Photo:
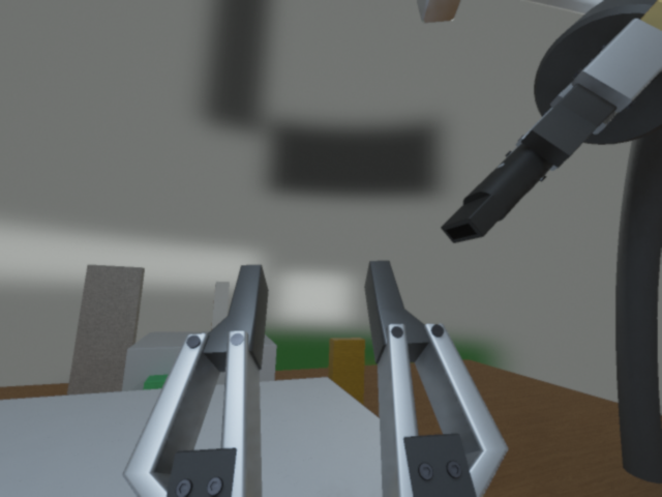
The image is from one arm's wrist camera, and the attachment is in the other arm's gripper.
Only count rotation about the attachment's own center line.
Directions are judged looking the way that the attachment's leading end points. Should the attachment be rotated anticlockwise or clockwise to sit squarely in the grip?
clockwise
